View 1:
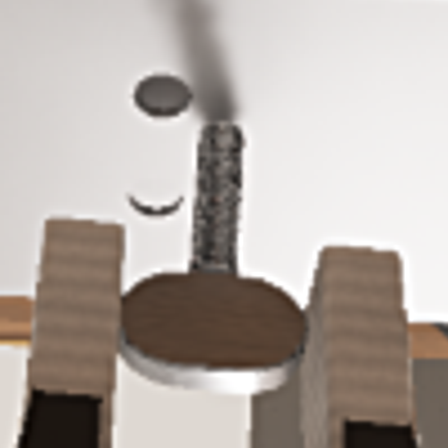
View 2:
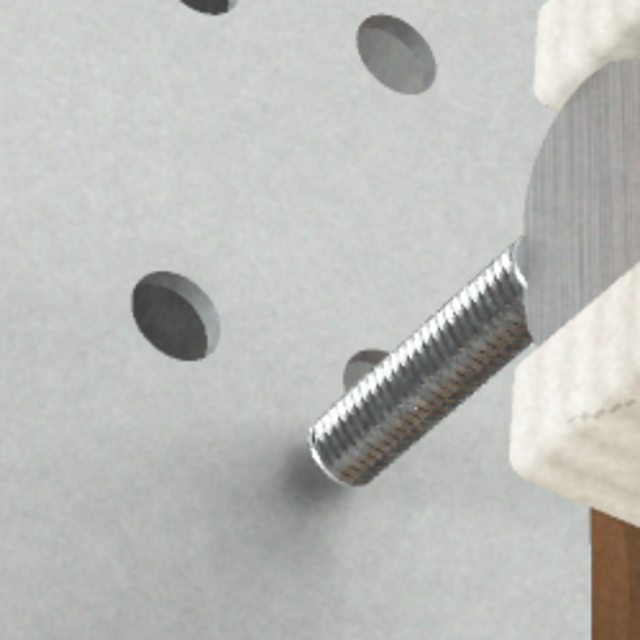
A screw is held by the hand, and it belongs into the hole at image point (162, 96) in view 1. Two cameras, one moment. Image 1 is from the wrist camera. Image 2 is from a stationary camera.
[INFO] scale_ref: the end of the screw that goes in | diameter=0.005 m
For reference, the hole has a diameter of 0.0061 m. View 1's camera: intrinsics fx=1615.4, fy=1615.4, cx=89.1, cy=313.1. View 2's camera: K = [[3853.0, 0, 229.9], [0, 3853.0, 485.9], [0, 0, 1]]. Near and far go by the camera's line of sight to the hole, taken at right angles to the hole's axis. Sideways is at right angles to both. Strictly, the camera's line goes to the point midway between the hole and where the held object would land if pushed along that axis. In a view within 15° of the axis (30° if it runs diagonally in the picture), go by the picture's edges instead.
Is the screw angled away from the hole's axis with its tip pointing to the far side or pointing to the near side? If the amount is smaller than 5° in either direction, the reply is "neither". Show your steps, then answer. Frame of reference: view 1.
Tip at [221, 137]
30 mm back along its center line: [209, 351]
If it were straight, that would be at [218, 357]
The difference has a component of 4.5 px to the near side
At about 7.06 px/mm, that's 4.5 / 7.06 = 0.6 mm
Its rear end leans asin(0.6 / 30) = 1° that way, so its tip points to the far side
=> neither
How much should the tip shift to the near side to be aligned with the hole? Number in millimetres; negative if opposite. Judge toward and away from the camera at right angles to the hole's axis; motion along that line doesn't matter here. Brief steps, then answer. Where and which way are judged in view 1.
View 1: tip at [221, 137], hole at [162, 96]
View 2: tip at [341, 452], hole at [385, 393]
Let g be the gap along the axis, d the offset away from view 1's camera, and s the offset to the right in view 1
s ≈ 6.3 mm
In view 1 it looks 3.9 mm out along the axis: 0.65 g + 0.76 d - 0.02 s = 3.9
In view 2 it looks -4.3 mm out along the axis: 0.7 g - 0.45 d - 0.55 s = -4.3
Solving: g = 1.4 mm, d = 4.1 mm
=> 4.1
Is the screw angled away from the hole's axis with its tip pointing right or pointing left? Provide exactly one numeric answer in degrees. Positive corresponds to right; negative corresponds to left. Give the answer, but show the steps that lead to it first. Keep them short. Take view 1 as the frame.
Tip at [221, 137]
30 mm back along its center line: [209, 351]
If it were straight, that would be at [218, 357]
The difference has a component of 9.3 px left
At about 10.93 px/mm, that's 9.3 / 10.93 = 0.9 mm
Its rear end leans asin(0.9 / 30) = 2° that way, so its tip points right
=> 2
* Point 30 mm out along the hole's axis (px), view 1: [150, 313]
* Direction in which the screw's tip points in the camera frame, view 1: [0.09, -0.73, 0.68]
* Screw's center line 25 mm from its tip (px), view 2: [588, 235]
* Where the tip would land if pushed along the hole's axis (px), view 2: [328, 463]
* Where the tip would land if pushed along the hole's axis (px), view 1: [222, 127]
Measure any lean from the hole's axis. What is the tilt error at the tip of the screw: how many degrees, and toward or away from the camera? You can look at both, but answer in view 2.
2° toward the camera
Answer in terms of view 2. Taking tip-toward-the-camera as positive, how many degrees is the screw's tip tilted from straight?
2 degrees
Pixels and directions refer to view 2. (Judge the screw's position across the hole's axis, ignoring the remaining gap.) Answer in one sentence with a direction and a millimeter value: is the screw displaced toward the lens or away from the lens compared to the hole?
It is displaced 7.4 mm toward the lens.
